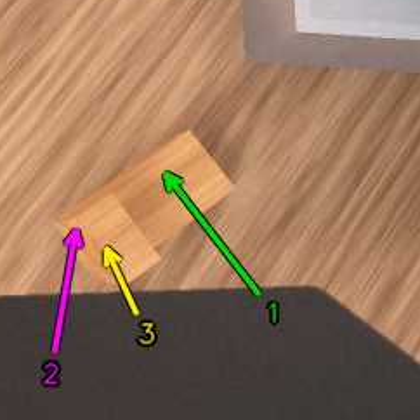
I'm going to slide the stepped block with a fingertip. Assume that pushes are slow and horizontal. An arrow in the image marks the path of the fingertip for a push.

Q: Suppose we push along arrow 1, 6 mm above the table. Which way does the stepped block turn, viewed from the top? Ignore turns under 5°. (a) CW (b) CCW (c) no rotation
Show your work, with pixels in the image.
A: The push goes from (258, 293) to (166, 174).
In the image, it goes mostly up.
The center of mass is at (134, 213). Projected to the push's height, it's at (128, 215).
The push's line passes right of the center of mass.
Pushing up, right of the center of mass, turns it counterclockwise.
Answer: b
